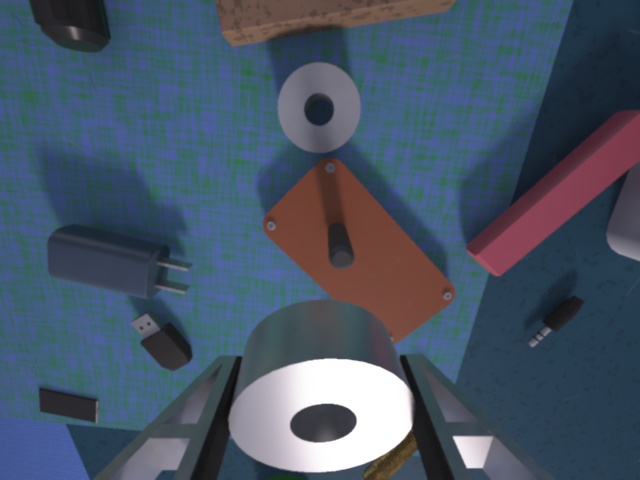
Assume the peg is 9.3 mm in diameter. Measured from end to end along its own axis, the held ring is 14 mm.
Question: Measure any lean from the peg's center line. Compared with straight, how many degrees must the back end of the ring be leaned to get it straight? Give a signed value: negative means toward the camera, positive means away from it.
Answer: -10°

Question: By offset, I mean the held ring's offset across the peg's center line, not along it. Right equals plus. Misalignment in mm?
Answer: -7.9 mm

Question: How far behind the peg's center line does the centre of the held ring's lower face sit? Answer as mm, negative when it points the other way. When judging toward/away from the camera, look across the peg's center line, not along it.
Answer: +8.2
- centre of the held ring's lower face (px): x=319, y=356
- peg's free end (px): x=341, y=259
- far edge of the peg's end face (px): x=342, y=267
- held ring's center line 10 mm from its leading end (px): x=322, y=400
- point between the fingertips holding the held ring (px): x=321, y=367
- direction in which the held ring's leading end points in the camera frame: [-0.06, -0.45, 0.89]
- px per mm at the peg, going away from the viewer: 2.7
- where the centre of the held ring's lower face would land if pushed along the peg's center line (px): x=321, y=281
